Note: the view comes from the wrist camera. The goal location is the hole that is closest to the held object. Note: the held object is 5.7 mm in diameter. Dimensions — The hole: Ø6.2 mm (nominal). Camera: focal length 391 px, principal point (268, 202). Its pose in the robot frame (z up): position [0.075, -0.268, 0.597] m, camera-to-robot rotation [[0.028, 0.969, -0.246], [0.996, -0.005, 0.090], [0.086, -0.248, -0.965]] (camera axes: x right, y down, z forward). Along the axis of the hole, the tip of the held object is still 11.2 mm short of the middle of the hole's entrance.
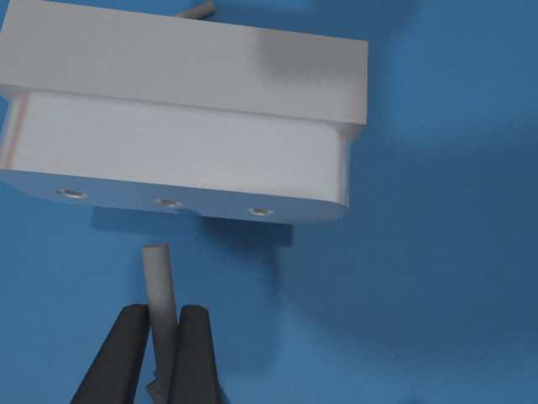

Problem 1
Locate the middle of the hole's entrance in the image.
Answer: (167, 203)

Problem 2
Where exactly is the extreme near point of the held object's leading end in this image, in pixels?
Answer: (155, 246)

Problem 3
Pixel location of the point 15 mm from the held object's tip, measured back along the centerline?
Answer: (162, 311)

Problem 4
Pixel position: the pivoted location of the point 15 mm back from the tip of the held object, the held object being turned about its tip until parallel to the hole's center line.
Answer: (144, 316)

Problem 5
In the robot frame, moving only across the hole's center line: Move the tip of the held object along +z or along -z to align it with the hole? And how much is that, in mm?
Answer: 6 mm -z

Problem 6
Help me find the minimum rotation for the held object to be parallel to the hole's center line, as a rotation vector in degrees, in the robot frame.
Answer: [-2, -17, -12]

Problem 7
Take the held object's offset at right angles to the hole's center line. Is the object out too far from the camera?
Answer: No

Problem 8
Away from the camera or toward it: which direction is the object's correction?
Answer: Away from the camera.

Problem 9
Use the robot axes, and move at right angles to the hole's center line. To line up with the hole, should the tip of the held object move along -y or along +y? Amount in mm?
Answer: 0 mm

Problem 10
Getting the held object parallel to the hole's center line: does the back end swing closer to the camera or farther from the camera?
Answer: Closer

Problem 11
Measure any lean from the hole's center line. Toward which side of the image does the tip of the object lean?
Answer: Left

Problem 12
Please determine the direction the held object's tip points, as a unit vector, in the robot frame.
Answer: [-0.95, -0.10, 0.30]
